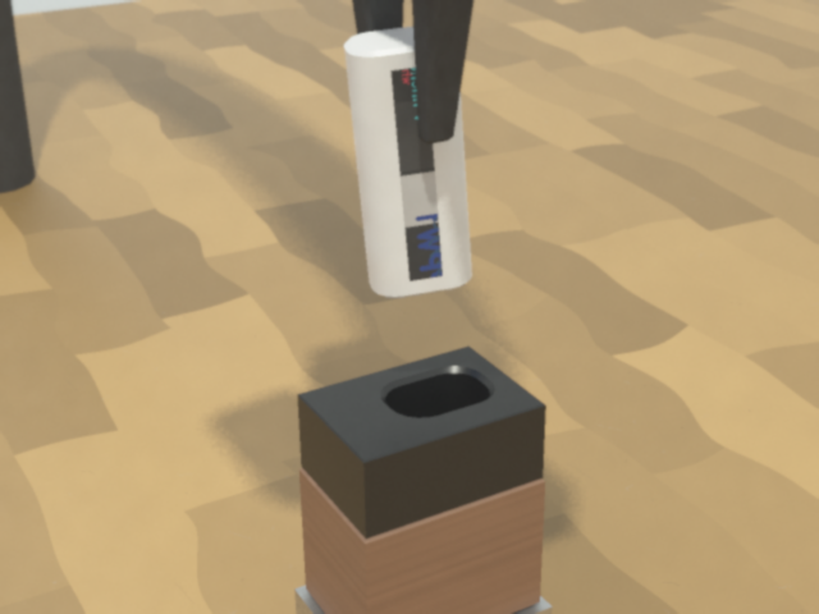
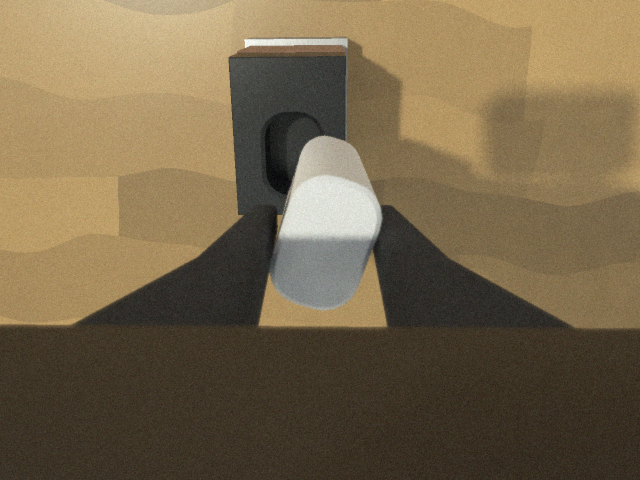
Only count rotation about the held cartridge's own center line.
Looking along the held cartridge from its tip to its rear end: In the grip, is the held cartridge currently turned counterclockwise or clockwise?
Counterclockwise
